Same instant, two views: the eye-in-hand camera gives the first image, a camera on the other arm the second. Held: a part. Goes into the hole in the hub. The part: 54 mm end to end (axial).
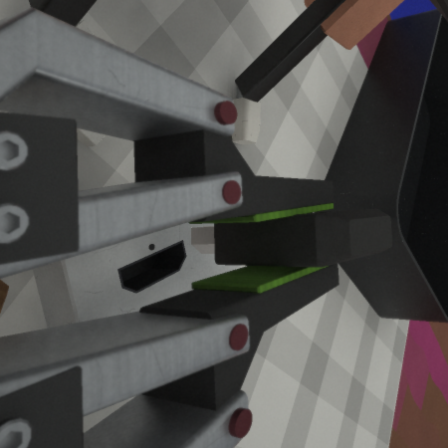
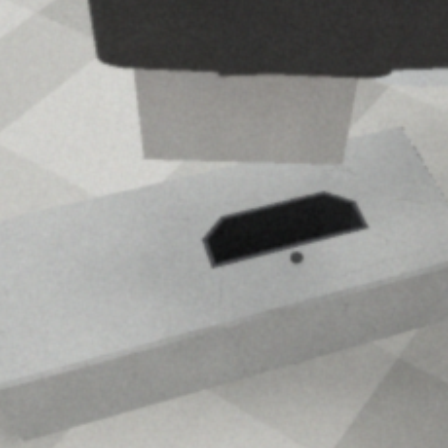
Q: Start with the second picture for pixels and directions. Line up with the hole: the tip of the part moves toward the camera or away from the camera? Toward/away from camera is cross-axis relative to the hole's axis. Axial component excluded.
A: Away

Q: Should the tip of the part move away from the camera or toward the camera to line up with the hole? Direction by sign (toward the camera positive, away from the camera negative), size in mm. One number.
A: -9

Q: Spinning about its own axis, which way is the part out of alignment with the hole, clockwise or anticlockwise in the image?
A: It's out clockwise.

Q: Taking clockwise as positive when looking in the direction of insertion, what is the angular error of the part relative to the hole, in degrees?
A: 15°

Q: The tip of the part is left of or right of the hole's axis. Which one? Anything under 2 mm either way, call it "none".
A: Left

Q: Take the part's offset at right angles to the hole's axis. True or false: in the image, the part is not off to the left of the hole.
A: False

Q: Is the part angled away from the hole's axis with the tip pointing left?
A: Yes

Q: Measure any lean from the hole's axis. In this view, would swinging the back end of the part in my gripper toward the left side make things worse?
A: No

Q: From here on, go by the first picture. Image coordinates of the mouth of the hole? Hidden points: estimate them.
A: (156, 267)

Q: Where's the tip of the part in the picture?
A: (222, 237)

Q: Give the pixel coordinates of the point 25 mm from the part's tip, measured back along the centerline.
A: (283, 236)

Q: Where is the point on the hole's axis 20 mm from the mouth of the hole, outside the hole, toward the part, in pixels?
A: (201, 268)

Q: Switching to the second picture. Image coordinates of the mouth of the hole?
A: (282, 225)

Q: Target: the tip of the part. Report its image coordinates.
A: (243, 140)

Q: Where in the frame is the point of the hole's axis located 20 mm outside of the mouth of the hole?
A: (277, 119)

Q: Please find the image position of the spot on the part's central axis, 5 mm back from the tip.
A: (245, 106)

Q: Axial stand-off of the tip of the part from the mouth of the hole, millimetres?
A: 24 mm

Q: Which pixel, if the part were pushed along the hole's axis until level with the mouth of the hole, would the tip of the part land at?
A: (256, 271)

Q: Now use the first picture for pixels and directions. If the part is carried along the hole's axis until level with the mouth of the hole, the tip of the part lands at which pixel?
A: (167, 238)
